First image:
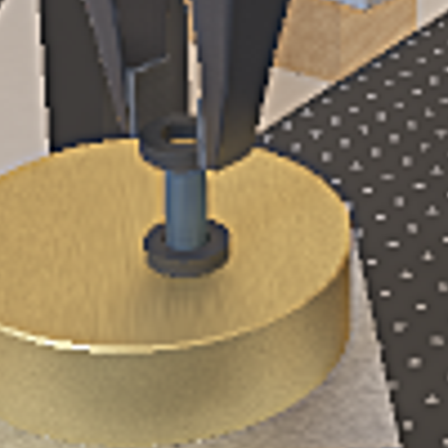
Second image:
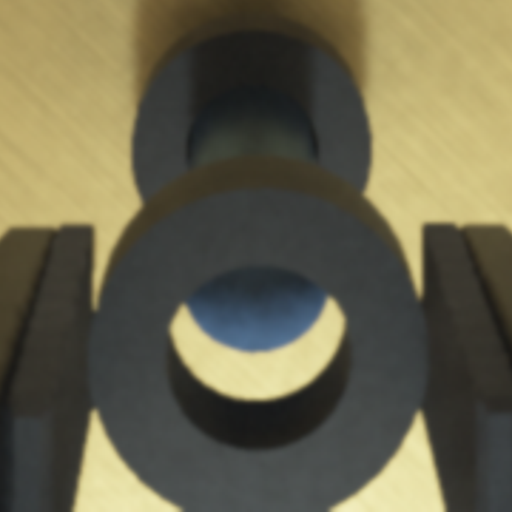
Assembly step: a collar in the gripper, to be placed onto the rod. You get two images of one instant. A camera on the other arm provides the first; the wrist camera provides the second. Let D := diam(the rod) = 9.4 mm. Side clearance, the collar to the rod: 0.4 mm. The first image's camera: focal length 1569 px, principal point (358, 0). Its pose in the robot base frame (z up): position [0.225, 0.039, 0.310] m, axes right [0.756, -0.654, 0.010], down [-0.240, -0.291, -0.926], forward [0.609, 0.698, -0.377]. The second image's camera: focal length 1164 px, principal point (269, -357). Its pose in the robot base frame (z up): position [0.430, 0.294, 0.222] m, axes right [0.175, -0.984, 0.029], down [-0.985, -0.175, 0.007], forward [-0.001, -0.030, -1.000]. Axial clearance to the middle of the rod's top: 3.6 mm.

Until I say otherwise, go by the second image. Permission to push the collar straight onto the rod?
Yes. It's lined up and straight, so guide it straight on.

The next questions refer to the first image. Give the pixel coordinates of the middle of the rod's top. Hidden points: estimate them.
(184, 166)

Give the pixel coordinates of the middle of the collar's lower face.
(184, 151)

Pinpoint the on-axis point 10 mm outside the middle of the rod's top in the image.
(183, 124)

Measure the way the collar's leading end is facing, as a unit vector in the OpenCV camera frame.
[-0.01, 0.93, 0.37]

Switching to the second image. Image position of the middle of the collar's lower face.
(257, 311)

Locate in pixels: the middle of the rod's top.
(256, 277)

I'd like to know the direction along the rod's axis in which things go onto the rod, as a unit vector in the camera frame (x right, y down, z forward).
[-0.03, -0.01, 1.00]

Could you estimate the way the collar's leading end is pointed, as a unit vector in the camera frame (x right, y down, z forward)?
[-0.03, -0.01, 1.00]

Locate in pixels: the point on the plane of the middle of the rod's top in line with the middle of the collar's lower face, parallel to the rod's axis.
(256, 277)

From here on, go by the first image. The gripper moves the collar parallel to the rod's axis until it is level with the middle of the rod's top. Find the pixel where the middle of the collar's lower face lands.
(184, 166)
